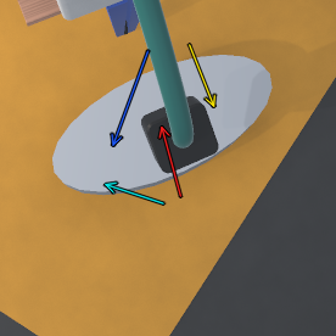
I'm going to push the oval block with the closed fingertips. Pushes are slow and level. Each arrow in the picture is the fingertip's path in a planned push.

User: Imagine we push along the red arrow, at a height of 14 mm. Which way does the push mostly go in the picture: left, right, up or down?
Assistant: up

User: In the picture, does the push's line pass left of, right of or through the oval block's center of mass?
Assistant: Through it

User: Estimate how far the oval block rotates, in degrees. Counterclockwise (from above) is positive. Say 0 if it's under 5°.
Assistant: 0
